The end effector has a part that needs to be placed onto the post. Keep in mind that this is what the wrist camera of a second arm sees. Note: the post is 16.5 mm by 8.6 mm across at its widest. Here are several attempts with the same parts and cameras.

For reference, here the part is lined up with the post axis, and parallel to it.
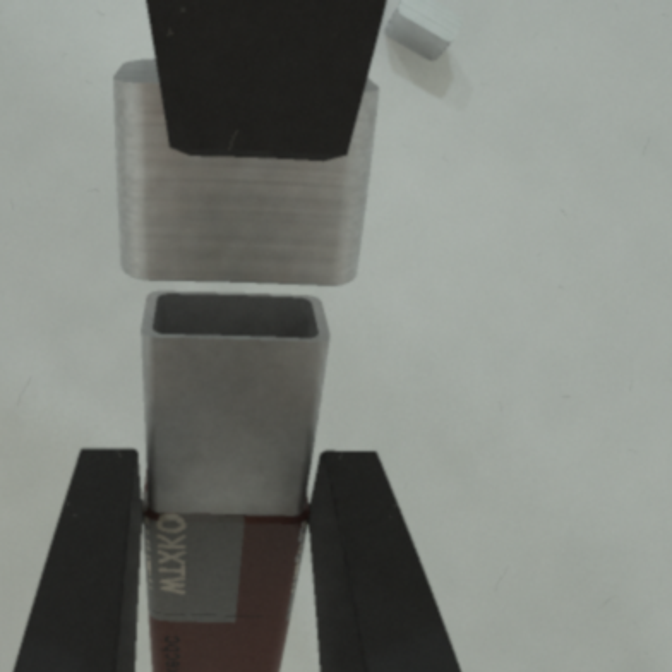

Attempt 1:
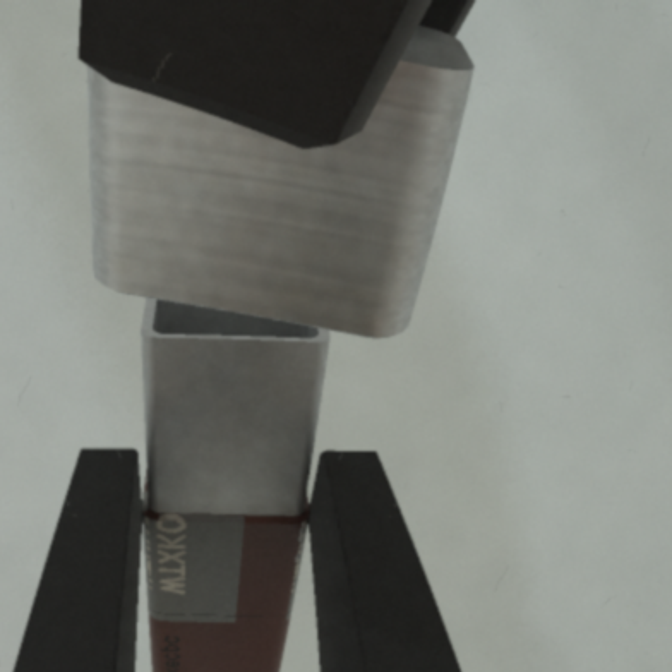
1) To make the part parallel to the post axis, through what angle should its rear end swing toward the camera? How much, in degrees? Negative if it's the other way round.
-5.1
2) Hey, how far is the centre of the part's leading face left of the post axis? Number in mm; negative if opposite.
-1.5
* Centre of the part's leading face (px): (257, 267)

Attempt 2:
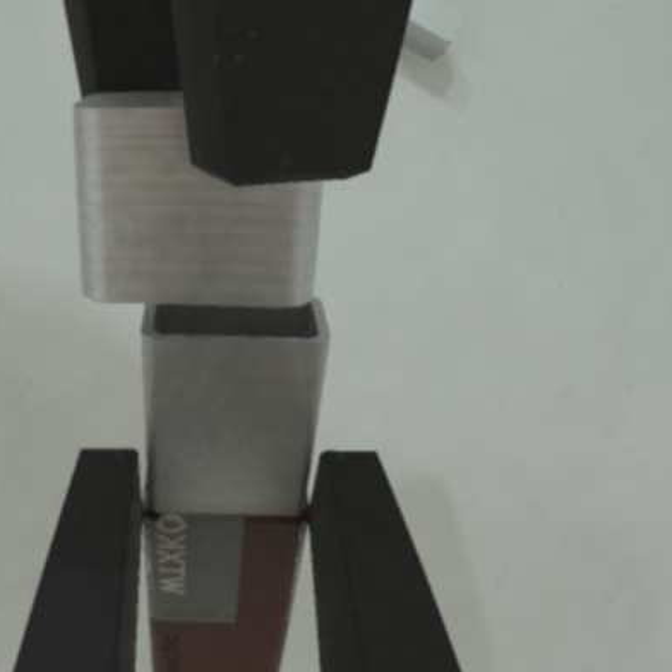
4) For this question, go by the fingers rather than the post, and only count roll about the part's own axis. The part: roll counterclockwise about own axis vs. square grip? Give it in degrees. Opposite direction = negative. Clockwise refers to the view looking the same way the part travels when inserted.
-27.8
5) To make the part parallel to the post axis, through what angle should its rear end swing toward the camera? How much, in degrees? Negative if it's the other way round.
5.6
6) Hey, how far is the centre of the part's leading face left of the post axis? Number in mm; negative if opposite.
3.4
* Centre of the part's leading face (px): (198, 280)
